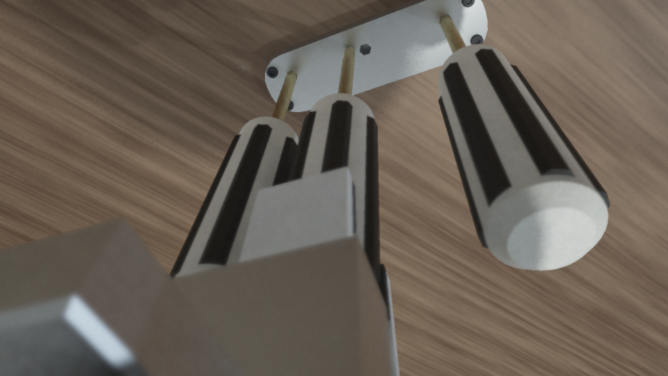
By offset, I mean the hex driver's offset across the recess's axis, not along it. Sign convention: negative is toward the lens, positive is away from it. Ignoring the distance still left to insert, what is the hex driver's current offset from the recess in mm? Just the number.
1
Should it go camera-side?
Yes.
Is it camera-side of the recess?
No.
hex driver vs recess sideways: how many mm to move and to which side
6 mm, right
